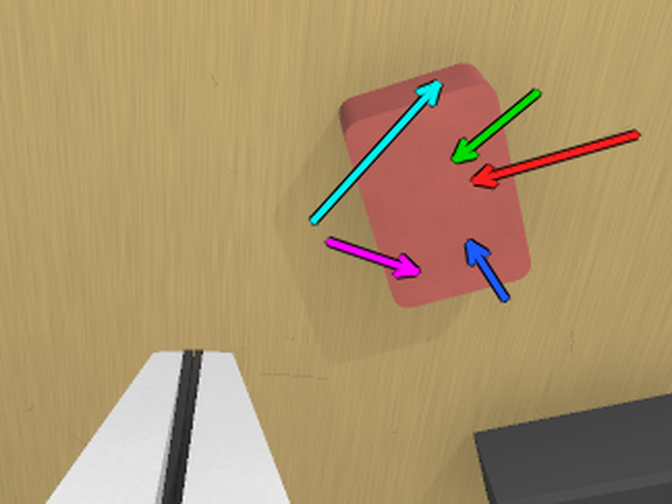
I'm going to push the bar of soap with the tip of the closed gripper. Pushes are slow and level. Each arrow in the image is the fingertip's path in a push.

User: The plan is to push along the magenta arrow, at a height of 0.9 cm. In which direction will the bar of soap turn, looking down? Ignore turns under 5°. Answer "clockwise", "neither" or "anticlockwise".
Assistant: anticlockwise
